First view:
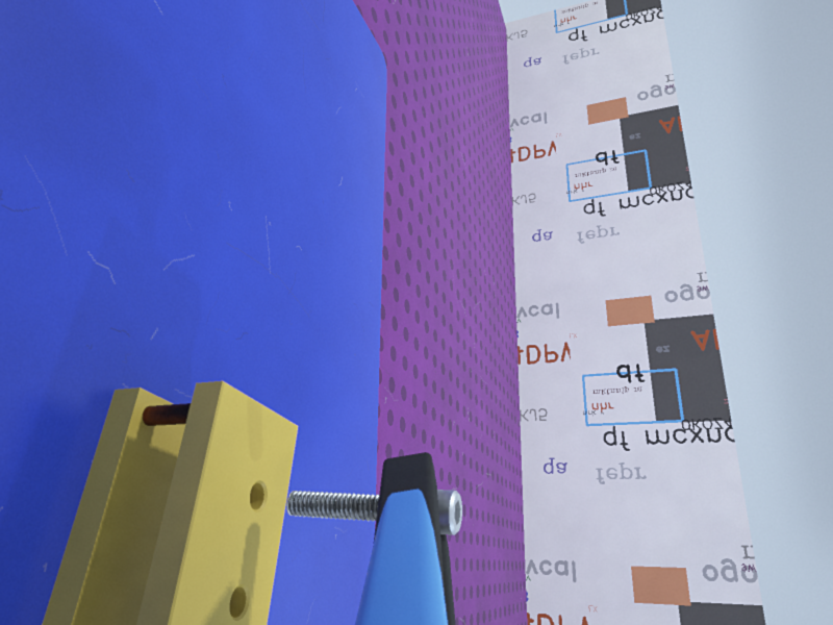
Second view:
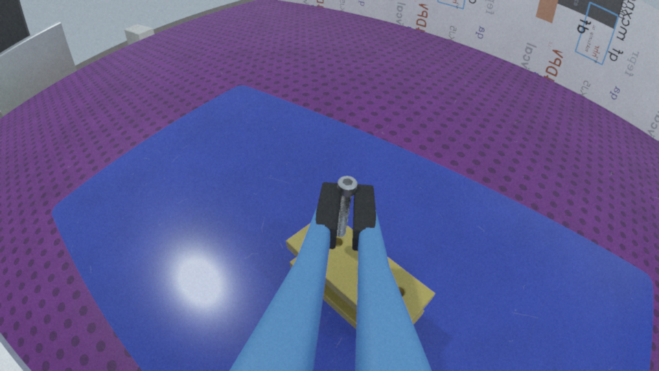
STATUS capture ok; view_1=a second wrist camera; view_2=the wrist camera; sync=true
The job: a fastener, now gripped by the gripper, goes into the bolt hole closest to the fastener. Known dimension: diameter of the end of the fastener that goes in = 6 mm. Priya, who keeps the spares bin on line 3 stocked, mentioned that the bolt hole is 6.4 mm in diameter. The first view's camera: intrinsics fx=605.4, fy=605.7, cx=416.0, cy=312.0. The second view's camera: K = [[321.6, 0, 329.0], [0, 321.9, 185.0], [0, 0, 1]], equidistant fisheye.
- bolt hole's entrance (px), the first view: (258, 496)
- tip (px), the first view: (292, 503)
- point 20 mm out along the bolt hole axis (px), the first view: (331, 495)
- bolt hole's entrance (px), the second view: (337, 241)
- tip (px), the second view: (340, 233)
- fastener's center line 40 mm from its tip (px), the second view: (347, 183)
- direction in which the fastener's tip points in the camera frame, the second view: [-0.06, 0.70, 0.71]
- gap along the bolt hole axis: 9.6 mm
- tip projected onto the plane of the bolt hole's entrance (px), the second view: (339, 242)
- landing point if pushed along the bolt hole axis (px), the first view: (258, 503)

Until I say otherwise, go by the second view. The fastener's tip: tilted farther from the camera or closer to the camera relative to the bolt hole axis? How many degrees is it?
0 degrees

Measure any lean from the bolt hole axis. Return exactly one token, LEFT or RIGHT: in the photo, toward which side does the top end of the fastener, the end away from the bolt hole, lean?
RIGHT

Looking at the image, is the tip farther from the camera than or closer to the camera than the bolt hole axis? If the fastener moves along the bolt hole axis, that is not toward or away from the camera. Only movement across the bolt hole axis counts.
closer

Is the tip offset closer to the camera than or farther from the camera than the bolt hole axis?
closer
